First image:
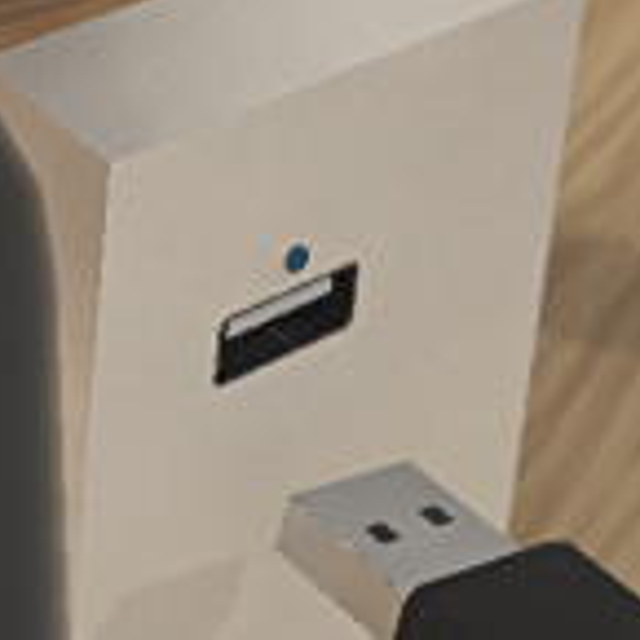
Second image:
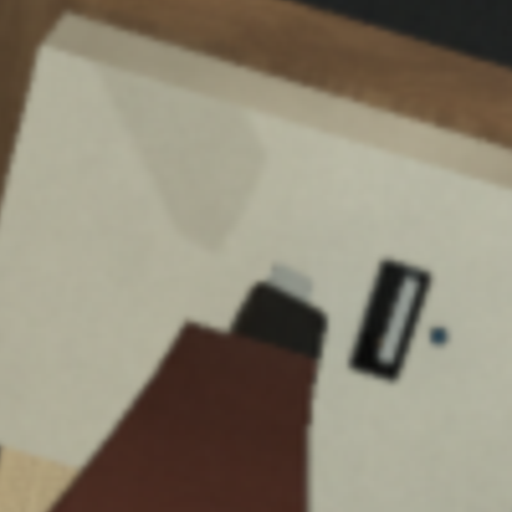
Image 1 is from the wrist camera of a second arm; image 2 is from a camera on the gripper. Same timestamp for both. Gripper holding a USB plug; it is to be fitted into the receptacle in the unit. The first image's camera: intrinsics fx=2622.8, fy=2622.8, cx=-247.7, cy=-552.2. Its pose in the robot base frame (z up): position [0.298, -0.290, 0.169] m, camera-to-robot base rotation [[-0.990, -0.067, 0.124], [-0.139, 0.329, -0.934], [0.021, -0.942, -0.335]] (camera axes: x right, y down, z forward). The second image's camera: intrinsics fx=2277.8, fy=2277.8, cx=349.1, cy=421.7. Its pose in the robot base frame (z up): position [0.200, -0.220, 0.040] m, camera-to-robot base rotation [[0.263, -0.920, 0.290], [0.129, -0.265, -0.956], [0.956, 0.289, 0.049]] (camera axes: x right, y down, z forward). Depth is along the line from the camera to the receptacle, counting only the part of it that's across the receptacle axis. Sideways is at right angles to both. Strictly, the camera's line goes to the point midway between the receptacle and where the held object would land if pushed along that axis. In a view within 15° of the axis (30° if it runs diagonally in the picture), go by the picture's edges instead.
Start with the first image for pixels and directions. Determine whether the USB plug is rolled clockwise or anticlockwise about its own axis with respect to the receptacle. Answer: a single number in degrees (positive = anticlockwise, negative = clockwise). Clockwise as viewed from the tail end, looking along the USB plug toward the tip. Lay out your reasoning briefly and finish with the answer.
Across its tip, its midline runs from (334, 531) to (348, 474)
Matched to the receptacle, that would run from (338, 529) to (344, 476)
So it's rolled about 11° clockwise
So: -11
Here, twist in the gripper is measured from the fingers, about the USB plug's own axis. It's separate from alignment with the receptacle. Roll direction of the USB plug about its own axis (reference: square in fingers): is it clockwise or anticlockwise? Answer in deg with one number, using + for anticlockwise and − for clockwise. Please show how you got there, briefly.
Across its tip, its midline runs from (334, 531) to (348, 474)
Square in the fingers, that would run from (338, 529) to (344, 476)
So it's rolled about 11° clockwise
So: -11
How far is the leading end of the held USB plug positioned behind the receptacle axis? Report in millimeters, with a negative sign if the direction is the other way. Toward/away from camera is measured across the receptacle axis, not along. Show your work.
The first image: tip at (341, 502), receptacle at (287, 323)
The second image: tip at (269, 318), receptacle at (389, 321)
Let g be the gap along the axis, d the offset away from the first image's camera, and s the offset downward in the first image
s ≈ 7.1 mm
In the first image it looks 9.7 mm out along the axis: 0.84 g + 0.54 d - 0.01 s = 9.7
In the second image it looks -12.2 mm across the axis (right is positive): -0.82 d - 0.57 s = -12.2
Solving: g = 5.2 mm, d = 9.9 mm
So: 9.9
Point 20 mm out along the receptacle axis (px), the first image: (510, 500)
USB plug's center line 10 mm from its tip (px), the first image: (450, 593)
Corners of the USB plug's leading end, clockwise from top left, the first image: (286, 493), (408, 456), (393, 512), (272, 550)
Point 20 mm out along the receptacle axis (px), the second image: (377, 395)
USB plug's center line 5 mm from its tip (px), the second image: (264, 336)
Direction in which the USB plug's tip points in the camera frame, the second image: [0.06, -0.40, 0.91]
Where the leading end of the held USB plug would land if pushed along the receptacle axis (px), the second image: (274, 301)
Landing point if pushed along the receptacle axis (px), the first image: (288, 458)
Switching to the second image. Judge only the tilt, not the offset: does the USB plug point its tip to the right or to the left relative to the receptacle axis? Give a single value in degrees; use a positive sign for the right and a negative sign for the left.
-1
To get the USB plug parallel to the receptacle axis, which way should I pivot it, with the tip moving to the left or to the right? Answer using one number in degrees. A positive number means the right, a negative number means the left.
1
